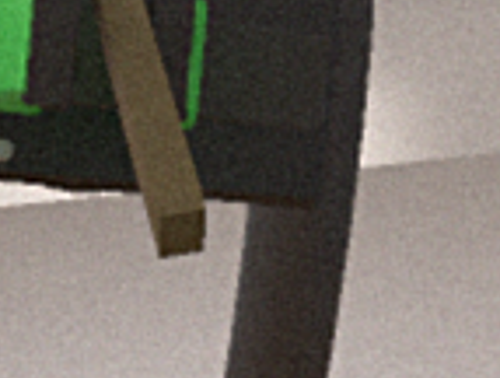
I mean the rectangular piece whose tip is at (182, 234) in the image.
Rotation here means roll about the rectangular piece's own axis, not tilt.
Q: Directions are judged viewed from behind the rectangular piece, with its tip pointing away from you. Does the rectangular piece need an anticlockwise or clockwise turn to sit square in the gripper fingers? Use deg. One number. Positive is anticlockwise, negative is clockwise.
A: 8

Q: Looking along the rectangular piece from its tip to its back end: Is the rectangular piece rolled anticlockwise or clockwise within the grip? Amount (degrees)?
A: Anticlockwise, 8°

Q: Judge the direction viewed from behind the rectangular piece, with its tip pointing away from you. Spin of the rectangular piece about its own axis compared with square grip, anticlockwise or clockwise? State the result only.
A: Clockwise
